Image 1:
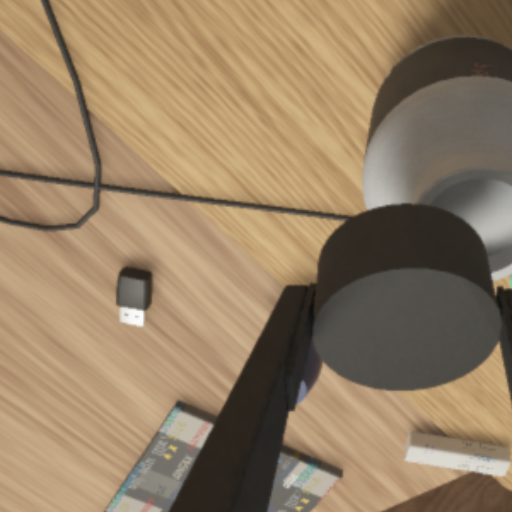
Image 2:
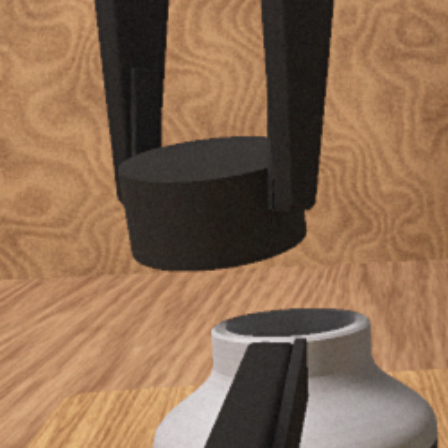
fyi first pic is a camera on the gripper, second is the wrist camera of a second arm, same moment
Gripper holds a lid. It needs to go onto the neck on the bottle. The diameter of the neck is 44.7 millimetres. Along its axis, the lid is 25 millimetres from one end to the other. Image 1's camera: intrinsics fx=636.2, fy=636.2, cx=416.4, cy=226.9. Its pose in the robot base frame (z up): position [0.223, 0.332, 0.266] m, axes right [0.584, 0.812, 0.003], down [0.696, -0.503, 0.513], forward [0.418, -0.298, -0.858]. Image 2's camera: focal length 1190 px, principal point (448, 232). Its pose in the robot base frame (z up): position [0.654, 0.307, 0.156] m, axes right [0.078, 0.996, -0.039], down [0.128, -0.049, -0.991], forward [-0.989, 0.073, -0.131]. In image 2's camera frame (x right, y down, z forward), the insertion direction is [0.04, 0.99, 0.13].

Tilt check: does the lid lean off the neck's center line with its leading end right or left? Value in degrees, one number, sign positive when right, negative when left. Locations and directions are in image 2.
3.8
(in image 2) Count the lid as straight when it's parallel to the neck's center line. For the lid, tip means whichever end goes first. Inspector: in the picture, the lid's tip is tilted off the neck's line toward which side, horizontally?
Right
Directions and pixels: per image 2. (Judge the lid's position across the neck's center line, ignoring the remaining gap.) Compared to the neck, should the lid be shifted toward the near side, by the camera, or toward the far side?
Toward the near side, 15.5 mm.
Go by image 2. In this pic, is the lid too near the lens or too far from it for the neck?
Too far
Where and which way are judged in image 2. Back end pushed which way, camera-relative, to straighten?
Away from the camera.
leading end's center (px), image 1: (403, 268)
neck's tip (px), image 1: (478, 228)
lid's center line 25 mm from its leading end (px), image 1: (408, 334)
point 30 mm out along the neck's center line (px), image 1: (487, 283)
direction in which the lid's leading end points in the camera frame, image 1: [-0.07, -0.65, 0.75]
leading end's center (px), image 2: (220, 242)
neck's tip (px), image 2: (291, 322)
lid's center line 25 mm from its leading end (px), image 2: (208, 158)
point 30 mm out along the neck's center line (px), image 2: (285, 217)
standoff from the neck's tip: 22.2 mm
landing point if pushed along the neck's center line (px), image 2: (225, 316)
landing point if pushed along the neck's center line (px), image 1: (404, 230)
